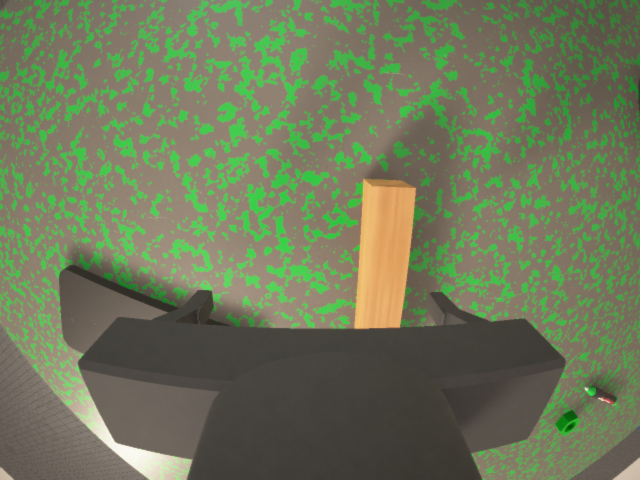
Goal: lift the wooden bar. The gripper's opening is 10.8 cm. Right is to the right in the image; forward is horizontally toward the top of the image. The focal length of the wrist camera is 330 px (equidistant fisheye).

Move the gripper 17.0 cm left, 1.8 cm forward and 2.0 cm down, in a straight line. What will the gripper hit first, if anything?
Nothing

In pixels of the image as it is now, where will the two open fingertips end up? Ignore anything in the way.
(13, 250) and (122, 254)

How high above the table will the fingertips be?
1.8 cm

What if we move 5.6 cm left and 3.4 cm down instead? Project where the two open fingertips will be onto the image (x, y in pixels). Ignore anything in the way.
(145, 270) and (316, 275)
